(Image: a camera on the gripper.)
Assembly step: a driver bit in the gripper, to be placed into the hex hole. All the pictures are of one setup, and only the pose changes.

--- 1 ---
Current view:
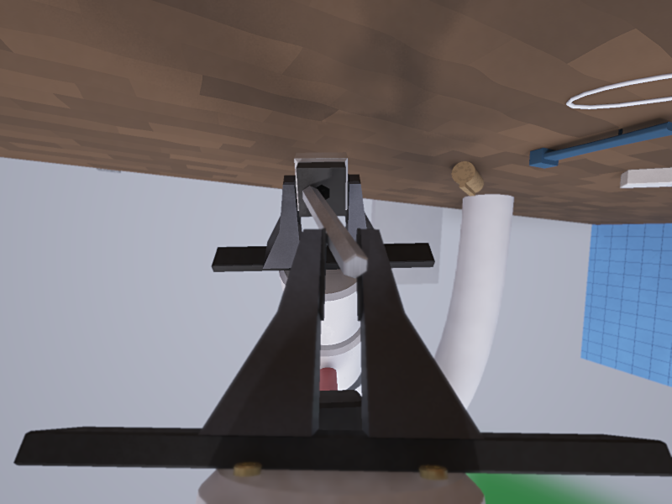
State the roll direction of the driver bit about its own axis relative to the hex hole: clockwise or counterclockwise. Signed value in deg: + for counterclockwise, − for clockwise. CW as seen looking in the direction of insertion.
0

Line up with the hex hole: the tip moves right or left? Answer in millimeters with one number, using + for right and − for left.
5

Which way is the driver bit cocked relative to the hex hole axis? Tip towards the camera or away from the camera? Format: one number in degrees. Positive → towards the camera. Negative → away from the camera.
-2

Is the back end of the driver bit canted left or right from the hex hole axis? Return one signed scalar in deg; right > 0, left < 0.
13
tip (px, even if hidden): (310, 193)
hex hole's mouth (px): (321, 193)
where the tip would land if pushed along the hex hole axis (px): (310, 193)
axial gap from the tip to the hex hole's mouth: 1 mm

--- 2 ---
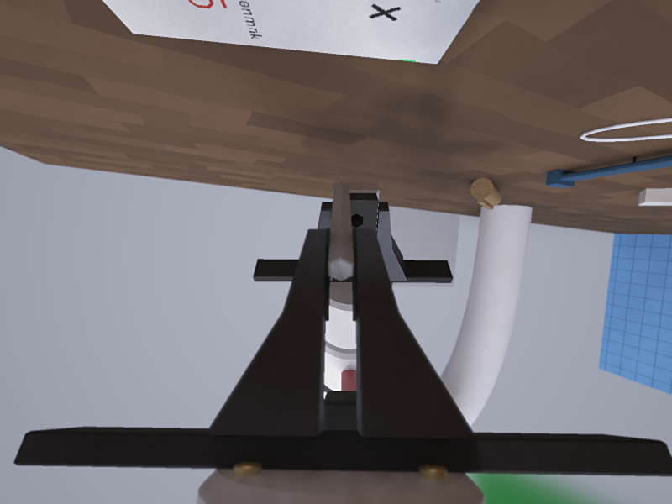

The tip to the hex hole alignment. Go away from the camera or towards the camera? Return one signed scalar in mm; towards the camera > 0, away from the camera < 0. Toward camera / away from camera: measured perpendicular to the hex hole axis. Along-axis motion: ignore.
-21

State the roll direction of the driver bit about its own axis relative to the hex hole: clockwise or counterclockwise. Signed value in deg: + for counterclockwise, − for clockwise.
0

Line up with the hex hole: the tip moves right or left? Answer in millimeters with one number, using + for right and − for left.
6

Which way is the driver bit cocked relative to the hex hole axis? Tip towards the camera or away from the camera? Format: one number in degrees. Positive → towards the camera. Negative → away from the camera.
1

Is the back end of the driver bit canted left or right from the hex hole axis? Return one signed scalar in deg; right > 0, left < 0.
0
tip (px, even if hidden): (341, 189)
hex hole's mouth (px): (356, 220)
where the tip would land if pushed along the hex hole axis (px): (341, 180)
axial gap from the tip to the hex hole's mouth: 13 mm

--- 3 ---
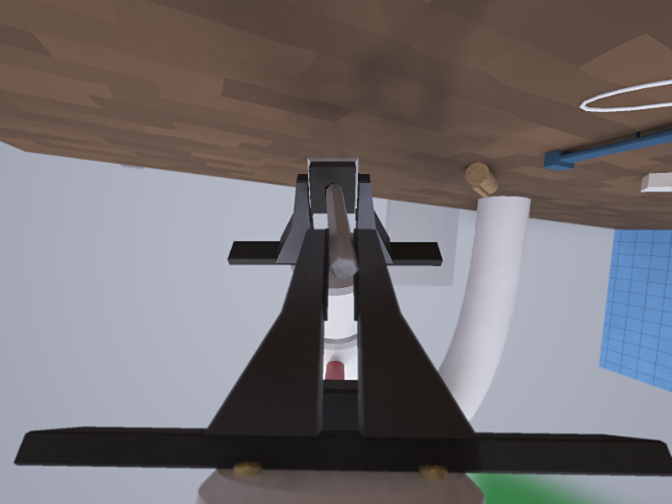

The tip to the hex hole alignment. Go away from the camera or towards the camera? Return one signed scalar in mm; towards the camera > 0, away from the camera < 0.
-2

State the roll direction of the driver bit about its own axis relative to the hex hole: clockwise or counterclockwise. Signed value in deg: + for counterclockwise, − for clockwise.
20

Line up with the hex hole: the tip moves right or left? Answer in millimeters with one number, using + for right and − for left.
-1

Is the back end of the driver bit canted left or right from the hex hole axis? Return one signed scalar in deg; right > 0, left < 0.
4
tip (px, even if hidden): (334, 191)
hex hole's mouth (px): (332, 191)
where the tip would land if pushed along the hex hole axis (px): (334, 186)
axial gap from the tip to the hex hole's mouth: 6 mm

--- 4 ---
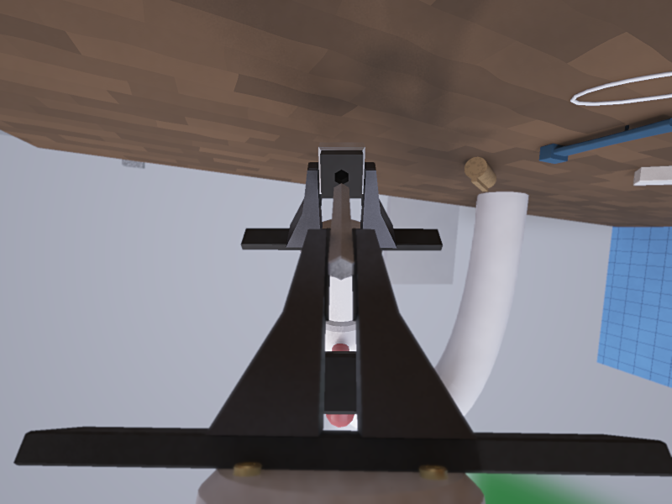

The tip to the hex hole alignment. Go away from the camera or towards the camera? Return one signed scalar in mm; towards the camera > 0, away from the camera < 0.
0

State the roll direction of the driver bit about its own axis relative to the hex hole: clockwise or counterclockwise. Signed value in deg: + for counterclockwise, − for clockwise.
0

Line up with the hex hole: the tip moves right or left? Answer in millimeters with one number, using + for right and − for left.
0

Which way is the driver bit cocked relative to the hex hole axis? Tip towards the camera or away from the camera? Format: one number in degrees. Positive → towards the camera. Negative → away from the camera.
0

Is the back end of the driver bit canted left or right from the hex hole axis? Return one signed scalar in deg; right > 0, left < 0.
0
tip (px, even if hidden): (341, 191)
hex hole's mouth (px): (341, 177)
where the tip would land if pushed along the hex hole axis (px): (341, 177)
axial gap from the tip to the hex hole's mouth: 21 mm
